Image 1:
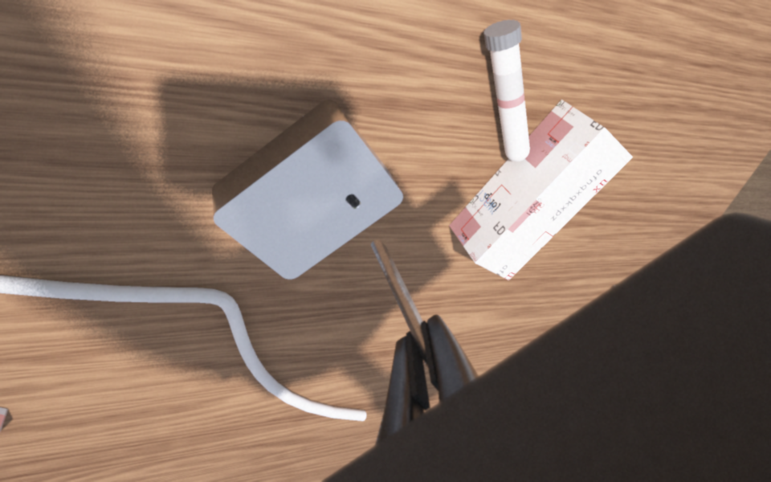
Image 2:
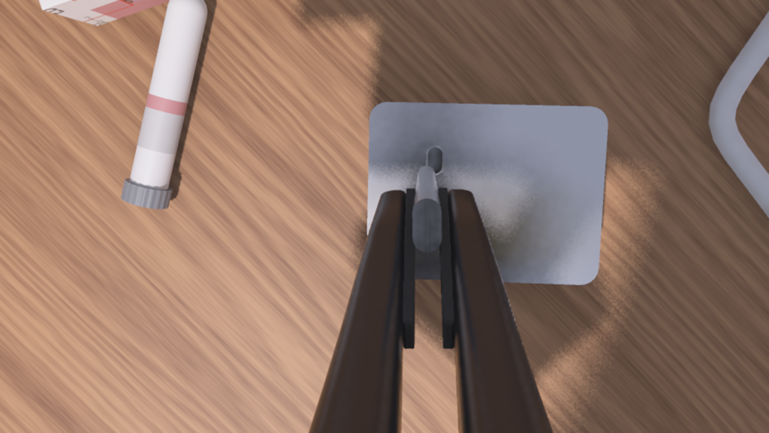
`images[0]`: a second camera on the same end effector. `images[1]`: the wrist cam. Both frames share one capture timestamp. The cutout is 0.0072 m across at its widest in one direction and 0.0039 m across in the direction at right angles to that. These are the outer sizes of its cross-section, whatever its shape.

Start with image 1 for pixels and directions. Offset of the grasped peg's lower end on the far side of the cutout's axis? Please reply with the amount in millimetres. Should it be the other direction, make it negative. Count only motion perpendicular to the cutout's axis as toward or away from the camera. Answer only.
-3.2
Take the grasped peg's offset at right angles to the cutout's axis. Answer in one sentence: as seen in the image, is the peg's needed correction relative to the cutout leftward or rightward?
Its needed correction is leftward.
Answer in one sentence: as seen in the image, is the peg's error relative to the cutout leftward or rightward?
Its error is rightward.
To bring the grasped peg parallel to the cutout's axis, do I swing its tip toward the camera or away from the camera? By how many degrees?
0 degrees
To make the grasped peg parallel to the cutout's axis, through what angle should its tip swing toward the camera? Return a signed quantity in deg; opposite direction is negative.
0
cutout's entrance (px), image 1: (353, 201)
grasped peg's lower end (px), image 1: (378, 246)
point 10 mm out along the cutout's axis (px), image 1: (359, 215)
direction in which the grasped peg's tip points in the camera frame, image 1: [-0.30, -0.60, 0.74]
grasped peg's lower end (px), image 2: (426, 181)
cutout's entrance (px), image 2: (435, 160)
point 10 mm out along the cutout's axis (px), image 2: (435, 162)
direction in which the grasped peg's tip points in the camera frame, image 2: [0.05, -0.13, 0.99]
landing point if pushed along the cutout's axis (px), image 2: (426, 170)
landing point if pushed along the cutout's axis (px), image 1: (353, 194)
